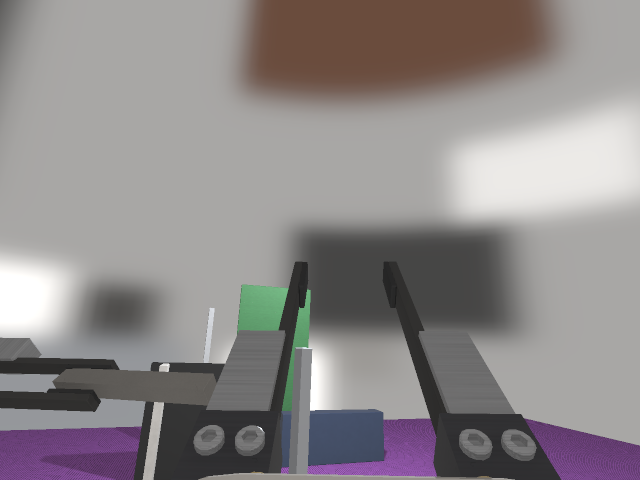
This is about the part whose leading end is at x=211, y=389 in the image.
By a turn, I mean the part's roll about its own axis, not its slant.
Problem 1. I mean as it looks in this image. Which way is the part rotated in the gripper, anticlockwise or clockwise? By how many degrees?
11° clockwise
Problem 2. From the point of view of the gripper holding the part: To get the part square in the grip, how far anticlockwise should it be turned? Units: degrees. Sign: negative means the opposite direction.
-11
